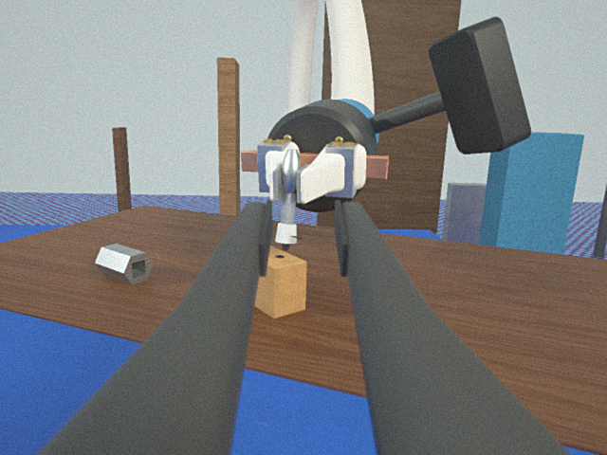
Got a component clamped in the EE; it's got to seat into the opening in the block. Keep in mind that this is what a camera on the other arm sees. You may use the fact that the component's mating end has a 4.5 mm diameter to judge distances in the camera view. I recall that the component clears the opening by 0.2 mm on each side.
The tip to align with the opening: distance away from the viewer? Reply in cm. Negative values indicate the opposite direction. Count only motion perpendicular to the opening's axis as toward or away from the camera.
0.24
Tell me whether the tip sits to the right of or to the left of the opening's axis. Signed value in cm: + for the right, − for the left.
0.29
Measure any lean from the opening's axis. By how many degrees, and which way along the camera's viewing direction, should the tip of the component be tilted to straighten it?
8° away from the camera
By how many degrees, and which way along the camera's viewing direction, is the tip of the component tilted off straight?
8° toward the camera
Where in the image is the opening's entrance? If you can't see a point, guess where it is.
(279, 256)
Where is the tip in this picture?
(285, 250)
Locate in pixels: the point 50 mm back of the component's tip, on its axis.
(291, 160)
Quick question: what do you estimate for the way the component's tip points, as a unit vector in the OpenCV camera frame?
[-0.08, 0.99, 0.11]
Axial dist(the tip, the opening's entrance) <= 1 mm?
No
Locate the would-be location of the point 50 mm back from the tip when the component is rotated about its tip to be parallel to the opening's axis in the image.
(287, 160)
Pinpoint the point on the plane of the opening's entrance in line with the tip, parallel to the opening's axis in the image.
(285, 258)
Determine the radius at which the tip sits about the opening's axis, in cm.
0.37 cm
